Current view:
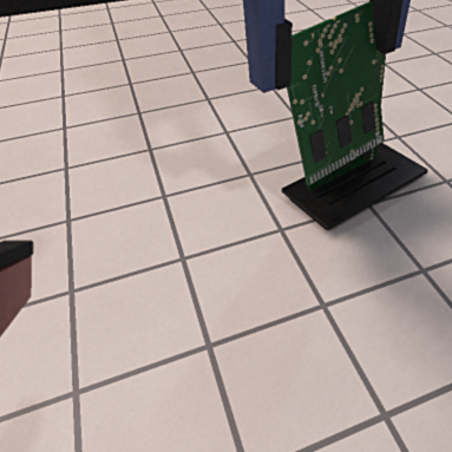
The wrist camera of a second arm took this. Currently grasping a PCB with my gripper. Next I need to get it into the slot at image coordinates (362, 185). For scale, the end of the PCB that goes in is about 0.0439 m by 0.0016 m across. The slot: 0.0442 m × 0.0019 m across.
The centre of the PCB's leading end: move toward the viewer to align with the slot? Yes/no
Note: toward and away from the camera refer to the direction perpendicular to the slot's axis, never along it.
no
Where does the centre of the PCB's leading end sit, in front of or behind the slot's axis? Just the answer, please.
in front
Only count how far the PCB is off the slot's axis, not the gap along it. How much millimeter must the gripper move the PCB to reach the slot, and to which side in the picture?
8.0 mm to the right
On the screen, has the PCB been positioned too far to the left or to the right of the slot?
It has been positioned too far to the left.
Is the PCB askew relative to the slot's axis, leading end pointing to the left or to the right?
right
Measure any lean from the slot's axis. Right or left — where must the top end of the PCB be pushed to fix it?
It must be pushed to the right.
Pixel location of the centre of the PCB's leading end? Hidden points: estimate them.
(346, 162)
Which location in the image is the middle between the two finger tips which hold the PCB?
(330, 63)
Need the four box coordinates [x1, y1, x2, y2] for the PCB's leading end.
[307, 140, 383, 185]
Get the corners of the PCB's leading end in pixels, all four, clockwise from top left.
(307, 184), (381, 140), (383, 141), (309, 185)
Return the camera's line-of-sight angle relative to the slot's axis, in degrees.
52
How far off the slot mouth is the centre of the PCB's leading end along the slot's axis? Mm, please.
18.9 mm
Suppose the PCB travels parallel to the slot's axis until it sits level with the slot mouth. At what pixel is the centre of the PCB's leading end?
(345, 195)
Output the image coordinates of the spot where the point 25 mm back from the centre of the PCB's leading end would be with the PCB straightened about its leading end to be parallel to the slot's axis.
(349, 113)
